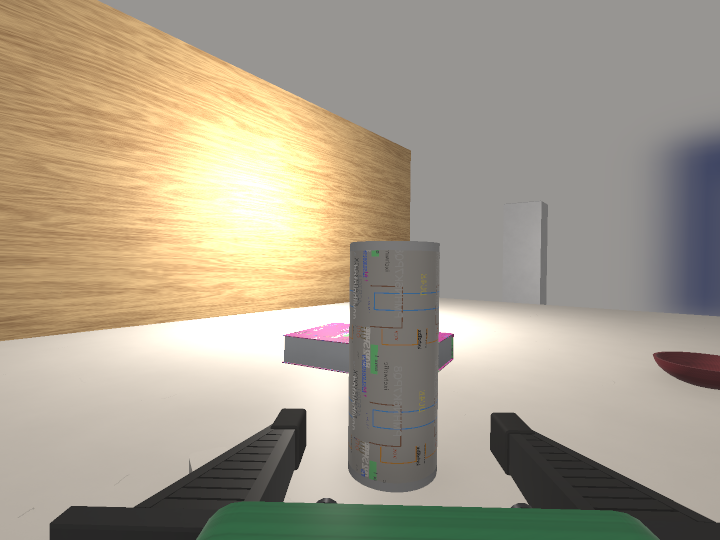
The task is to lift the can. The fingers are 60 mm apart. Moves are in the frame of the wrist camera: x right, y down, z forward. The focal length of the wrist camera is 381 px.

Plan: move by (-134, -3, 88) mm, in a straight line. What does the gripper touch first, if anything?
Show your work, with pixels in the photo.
Path of the gripper's tip: (397, 429) to (142, 359)
Height above the table: 67 mm to 67 mm
Nothing is in the way.
Answer: Nothing

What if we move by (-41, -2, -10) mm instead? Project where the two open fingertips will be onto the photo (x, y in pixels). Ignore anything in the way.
(168, 435) and (365, 440)

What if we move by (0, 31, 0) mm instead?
(306, 521) and (489, 526)

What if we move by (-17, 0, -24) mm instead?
(230, 465) and (455, 470)

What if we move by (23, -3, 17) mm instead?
(375, 401) and (537, 404)
